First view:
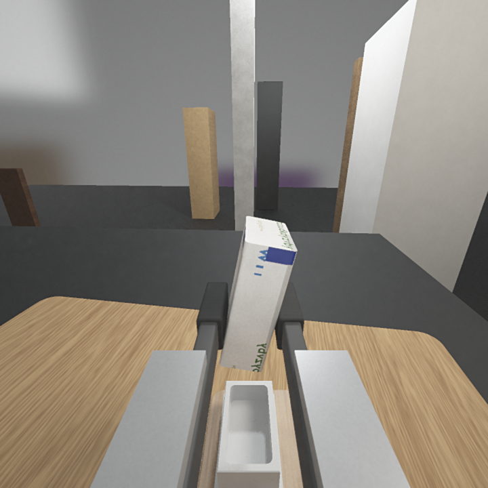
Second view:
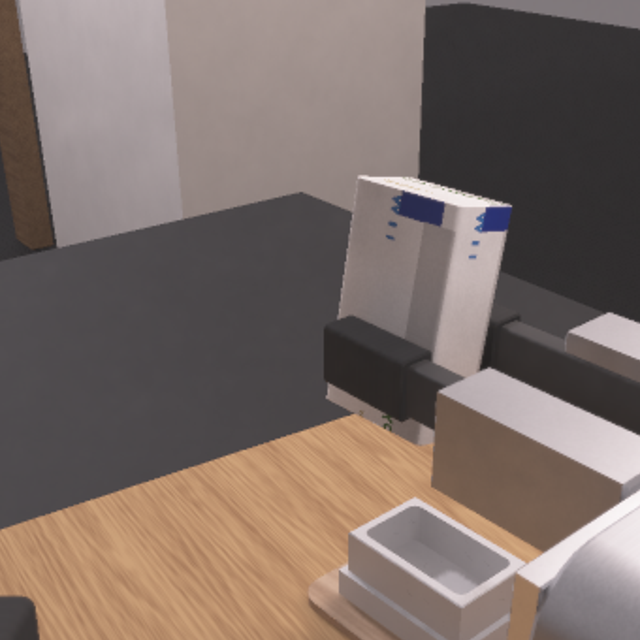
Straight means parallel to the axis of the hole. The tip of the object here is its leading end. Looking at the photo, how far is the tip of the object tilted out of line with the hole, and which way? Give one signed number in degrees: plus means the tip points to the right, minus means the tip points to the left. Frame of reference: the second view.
-7°

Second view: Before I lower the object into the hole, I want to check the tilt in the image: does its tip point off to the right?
No

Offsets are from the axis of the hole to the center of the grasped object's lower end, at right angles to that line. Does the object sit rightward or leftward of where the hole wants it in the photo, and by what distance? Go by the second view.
Leftward, 13 mm

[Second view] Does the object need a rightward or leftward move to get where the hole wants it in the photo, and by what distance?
Rightward, 13 mm

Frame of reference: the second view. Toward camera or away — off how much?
8 mm away from the camera.

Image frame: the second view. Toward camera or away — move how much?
8 mm toward the camera.

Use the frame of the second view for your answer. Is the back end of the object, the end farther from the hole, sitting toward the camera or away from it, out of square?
Away from it

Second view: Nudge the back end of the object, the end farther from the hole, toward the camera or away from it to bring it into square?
Toward the camera

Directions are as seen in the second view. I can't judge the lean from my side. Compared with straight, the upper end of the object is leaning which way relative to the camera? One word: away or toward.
away
